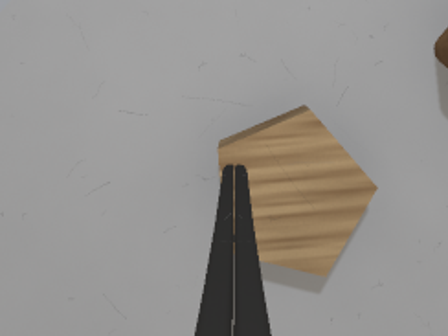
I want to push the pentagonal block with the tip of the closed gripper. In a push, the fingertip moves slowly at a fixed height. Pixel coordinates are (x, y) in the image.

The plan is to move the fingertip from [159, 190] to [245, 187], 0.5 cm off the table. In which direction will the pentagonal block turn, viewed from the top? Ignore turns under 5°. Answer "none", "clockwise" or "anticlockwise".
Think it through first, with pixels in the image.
In the image, it goes mostly right.
The center of mass is at [289, 188].
The push's line passes through the center of mass.
Pushing right, through the center of mass, slides it with almost no turn.
Answer: none
